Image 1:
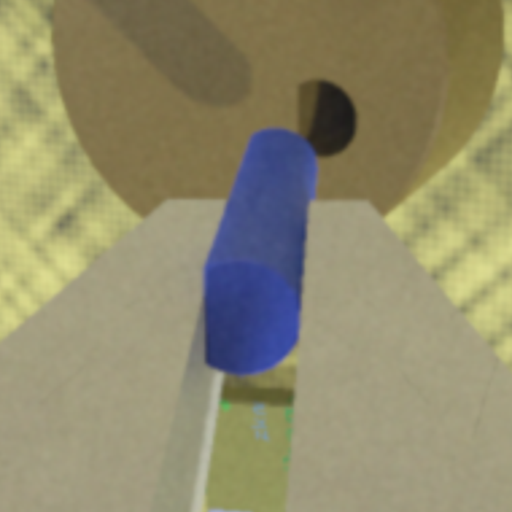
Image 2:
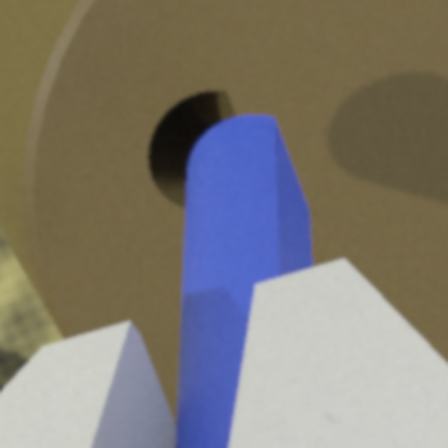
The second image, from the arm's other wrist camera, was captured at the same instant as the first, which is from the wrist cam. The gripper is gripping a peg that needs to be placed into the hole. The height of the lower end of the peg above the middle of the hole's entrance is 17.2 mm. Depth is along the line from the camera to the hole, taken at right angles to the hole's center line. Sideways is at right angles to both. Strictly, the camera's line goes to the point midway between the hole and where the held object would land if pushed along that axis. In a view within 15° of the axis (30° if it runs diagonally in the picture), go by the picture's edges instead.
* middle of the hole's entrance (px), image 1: (319, 118)
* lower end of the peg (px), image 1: (275, 168)
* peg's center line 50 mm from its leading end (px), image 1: (251, 268)
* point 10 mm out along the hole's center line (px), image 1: (296, 131)
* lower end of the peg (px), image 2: (255, 173)
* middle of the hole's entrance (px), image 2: (209, 151)
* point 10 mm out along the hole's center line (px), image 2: (241, 186)
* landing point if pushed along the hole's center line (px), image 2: (199, 113)
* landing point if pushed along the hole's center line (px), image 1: (317, 144)

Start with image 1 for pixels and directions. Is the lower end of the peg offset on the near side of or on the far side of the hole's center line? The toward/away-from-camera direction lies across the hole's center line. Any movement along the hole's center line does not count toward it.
far side

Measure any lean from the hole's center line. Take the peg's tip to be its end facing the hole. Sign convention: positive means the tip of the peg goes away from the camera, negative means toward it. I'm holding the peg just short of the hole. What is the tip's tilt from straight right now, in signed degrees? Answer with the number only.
17

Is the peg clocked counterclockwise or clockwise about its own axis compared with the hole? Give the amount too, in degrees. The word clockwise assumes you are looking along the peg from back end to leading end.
counterclockwise, 1°

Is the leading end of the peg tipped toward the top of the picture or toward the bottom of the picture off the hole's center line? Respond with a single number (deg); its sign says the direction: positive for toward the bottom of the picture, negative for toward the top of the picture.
-9

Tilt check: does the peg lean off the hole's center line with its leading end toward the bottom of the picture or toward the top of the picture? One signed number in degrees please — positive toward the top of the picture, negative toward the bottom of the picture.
+9

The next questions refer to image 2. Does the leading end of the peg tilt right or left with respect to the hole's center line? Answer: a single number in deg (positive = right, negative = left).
+18
